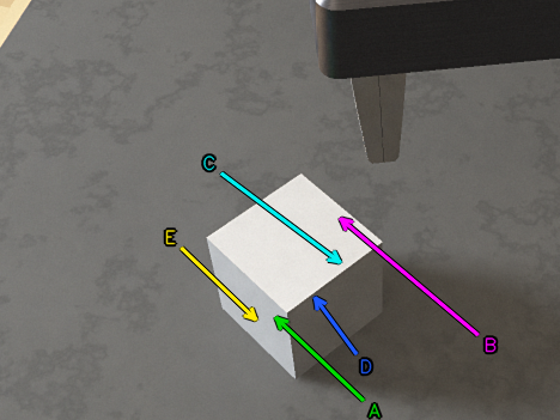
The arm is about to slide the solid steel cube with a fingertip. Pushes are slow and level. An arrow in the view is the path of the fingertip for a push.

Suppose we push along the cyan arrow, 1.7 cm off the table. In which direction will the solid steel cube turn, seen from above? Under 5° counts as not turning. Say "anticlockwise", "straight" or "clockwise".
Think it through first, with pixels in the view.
The push goes from [222, 173] to [339, 261].
In the view, it goes mostly right.
The center of mass is at [298, 276]. Projected to the push's height, it's at [299, 286].
The push's line passes above the center of mass.
Pushing right, above the center of mass, turns it clockwise.
Answer: clockwise
